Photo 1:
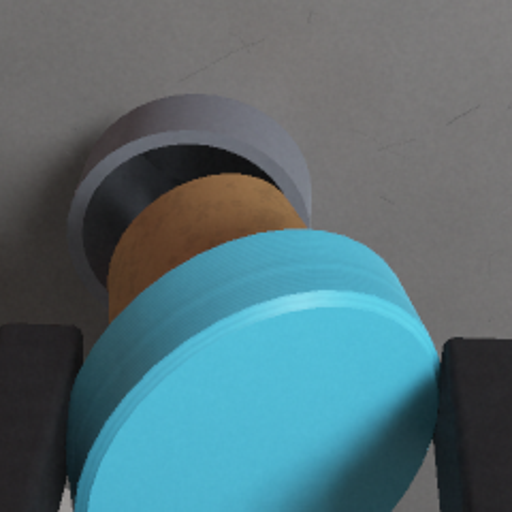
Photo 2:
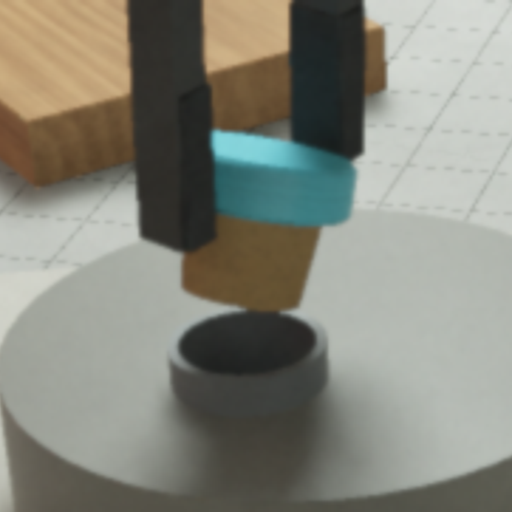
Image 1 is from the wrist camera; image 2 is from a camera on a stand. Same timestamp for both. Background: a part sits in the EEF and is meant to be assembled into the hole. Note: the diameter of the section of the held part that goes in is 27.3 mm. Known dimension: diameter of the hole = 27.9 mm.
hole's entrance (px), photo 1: x=189, y=235
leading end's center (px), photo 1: x=206, y=258
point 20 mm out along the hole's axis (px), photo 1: x=165, y=361
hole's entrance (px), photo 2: x=247, y=341
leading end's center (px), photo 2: x=240, y=296
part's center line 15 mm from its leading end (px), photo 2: x=252, y=221
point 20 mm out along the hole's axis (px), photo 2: x=239, y=250
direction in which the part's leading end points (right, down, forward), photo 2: [-0.17, 0.93, 0.32]
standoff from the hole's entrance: 8 mm
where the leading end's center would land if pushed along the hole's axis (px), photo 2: x=243, y=331
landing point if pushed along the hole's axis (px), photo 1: x=213, y=214
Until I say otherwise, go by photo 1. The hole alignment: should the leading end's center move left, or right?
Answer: left
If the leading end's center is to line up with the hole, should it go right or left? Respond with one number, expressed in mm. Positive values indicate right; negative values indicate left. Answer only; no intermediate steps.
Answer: -3
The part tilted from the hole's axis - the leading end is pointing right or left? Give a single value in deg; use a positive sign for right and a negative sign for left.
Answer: -20
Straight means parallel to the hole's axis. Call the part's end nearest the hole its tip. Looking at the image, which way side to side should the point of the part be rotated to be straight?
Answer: Right
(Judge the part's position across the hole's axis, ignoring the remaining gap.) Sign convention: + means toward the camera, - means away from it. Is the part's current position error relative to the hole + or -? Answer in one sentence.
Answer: The error is +.
